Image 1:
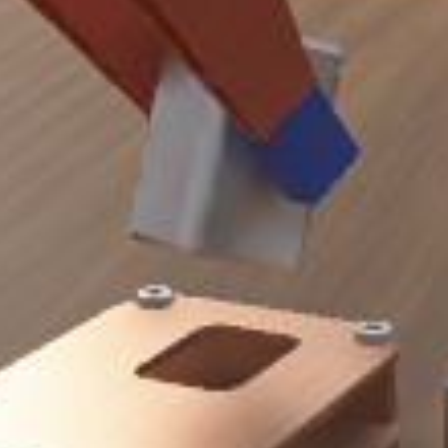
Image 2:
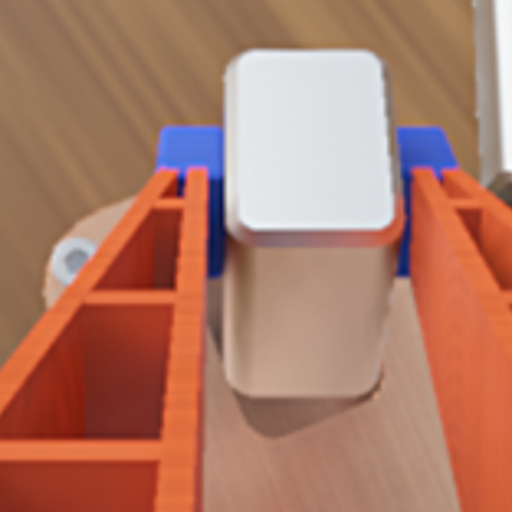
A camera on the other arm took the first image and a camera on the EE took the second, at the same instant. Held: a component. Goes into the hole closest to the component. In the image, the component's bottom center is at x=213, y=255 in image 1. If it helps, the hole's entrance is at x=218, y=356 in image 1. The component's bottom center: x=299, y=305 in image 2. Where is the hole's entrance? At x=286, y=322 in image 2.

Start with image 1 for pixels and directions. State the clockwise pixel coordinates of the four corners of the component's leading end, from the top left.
x=129, y=238, x=236, y=254, x=296, y=272, x=187, y=256

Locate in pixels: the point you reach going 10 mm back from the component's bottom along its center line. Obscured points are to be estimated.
x=227, y=187

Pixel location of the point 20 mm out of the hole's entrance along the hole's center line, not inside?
x=212, y=227

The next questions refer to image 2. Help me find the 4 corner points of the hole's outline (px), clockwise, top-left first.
x=180, y=257, x=315, y=203, x=394, y=390, x=255, y=449

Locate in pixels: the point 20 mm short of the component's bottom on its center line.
x=306, y=210

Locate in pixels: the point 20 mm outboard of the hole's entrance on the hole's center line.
x=302, y=297

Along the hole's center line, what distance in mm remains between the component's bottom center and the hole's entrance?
15.9 mm

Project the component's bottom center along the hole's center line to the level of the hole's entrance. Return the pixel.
x=286, y=324

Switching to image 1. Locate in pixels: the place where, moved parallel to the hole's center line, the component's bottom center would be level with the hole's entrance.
x=218, y=356

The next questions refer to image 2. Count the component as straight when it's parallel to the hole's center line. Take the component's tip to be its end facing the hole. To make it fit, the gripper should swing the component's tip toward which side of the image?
Left

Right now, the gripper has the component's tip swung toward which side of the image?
Right

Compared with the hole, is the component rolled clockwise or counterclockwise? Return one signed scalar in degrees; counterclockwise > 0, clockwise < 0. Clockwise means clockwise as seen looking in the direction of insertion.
-22

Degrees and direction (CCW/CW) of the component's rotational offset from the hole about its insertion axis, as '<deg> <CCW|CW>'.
22 CW

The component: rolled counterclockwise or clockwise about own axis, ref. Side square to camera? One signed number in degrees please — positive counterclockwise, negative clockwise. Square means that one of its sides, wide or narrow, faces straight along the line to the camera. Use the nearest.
6

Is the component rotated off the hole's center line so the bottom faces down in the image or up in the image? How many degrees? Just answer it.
20° down

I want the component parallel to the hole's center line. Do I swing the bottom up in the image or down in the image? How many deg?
20° up

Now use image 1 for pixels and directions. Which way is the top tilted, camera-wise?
Away from the camera.

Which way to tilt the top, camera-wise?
Toward the camera.
